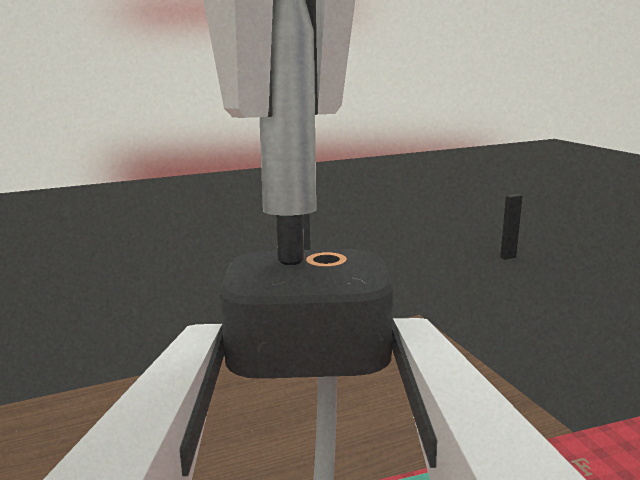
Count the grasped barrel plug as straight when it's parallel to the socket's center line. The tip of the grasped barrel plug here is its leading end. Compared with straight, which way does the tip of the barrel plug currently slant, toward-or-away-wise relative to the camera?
Toward the camera
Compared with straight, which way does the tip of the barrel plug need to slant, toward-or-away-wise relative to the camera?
Away from the camera
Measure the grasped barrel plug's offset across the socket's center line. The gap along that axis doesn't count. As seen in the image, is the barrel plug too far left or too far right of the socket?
Too far left
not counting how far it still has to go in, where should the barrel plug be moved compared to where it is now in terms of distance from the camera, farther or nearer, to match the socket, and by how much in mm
farther, 2 mm
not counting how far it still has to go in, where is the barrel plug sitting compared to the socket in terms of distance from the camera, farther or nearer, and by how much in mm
nearer, 2 mm
